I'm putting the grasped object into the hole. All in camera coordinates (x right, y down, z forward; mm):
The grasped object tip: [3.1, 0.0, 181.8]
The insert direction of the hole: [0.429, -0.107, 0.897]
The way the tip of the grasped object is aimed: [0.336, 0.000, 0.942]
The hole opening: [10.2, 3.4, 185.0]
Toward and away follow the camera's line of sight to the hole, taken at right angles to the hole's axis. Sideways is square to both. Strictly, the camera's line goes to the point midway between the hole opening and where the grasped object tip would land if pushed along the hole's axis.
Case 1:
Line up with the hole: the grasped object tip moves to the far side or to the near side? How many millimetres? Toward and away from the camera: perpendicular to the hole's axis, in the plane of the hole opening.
3.8 mm to the near side

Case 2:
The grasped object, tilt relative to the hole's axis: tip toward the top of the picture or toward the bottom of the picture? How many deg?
4.4° down

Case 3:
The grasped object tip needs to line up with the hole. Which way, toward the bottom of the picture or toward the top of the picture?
Down

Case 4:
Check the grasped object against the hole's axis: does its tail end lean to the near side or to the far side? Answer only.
Near side
